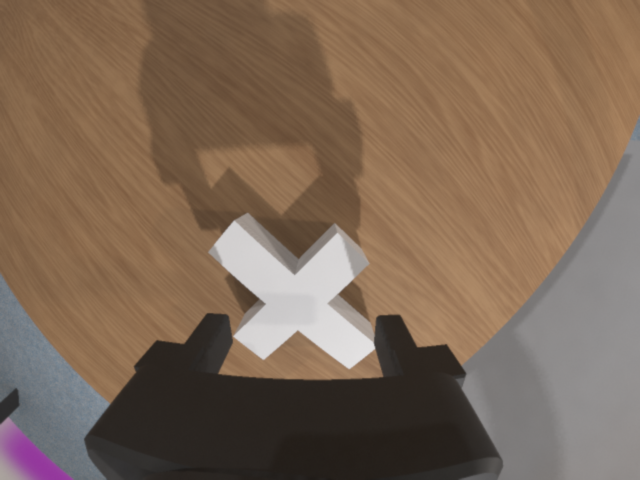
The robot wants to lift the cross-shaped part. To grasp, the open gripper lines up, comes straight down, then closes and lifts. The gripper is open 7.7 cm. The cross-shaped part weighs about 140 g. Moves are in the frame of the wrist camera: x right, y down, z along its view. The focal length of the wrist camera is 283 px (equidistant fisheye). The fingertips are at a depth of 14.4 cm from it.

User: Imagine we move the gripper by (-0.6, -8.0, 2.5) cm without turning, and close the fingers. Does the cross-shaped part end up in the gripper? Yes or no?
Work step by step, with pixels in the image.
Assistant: Open fingertips: (233, 188) and (357, 186)
Their height above the table: 1.1 cm
Way in: clear.
Between the pads: nothing. They close 0.7 cm to the side of it.
Answer: No

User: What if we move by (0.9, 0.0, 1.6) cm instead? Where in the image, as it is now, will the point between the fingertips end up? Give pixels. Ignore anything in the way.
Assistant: (319, 322)

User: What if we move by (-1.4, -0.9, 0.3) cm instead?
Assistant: (275, 312)

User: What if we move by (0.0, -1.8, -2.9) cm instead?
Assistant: (297, 313)

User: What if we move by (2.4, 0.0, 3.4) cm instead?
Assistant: (342, 314)

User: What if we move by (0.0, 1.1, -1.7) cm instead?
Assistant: (300, 362)
